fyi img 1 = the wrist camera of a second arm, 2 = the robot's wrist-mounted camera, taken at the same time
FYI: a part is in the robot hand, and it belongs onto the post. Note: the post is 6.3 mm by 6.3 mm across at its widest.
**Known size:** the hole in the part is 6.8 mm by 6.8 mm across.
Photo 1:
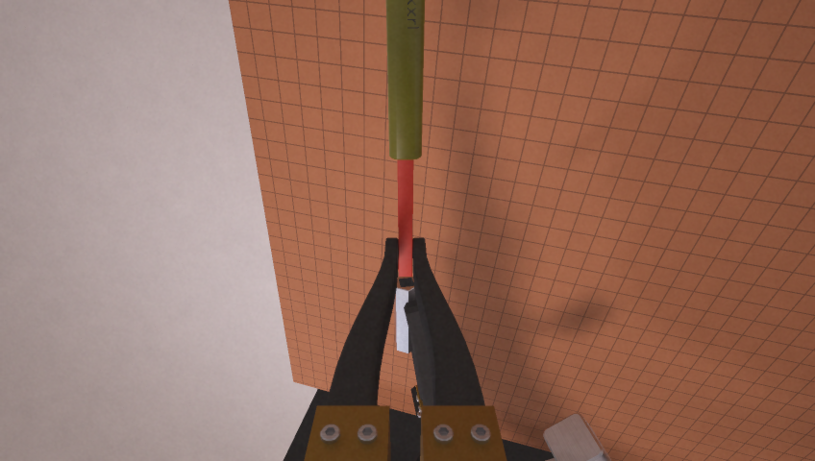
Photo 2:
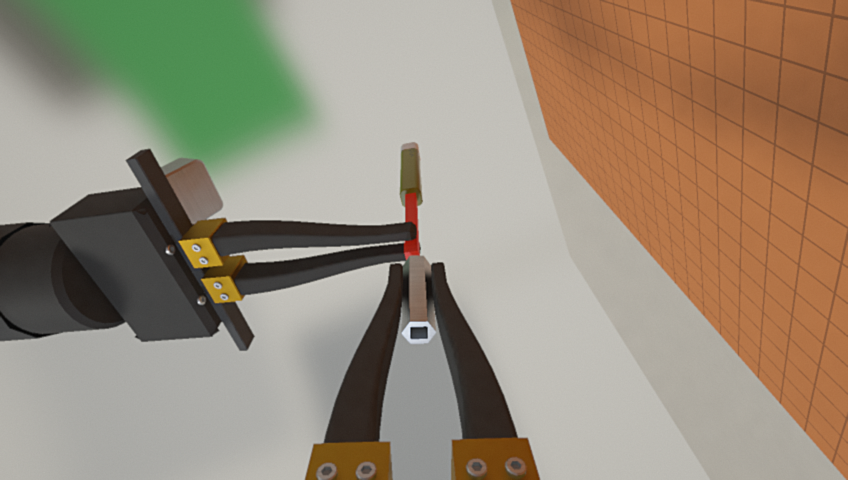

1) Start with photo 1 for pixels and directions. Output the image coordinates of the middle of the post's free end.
(405,272)
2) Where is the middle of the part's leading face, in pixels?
(406,282)
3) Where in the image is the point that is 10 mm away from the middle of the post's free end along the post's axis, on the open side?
(405,289)
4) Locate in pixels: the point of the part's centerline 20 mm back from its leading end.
(406,313)
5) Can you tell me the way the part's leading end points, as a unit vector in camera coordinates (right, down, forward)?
[0.00, -0.85, -0.53]
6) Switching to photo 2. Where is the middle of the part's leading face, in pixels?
(416,265)
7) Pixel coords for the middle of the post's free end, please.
(412,257)
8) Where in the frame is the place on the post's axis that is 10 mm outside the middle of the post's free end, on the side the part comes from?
(412,270)
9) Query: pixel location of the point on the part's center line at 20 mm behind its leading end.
(417,293)
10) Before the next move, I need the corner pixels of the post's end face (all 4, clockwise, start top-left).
(404,252), (417,250), (420,261), (407,263)
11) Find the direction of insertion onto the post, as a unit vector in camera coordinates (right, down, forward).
[-0.03, -0.56, 0.83]
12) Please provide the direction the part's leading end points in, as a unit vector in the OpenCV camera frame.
[-0.03, -0.56, 0.83]
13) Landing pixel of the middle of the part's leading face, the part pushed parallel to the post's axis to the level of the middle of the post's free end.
(416,255)
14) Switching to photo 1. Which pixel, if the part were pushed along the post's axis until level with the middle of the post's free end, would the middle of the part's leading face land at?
(406,269)
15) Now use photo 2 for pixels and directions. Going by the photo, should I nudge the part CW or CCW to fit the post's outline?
Nudge it 9° CCW.
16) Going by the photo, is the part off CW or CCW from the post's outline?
It's off 9° CW.
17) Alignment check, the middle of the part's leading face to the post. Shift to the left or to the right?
Left
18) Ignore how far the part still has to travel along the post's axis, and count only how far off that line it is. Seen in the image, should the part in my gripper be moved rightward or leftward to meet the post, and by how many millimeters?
Leftward, 1.9 mm
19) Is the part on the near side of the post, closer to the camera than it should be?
Yes
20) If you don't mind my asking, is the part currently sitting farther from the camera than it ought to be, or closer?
closer
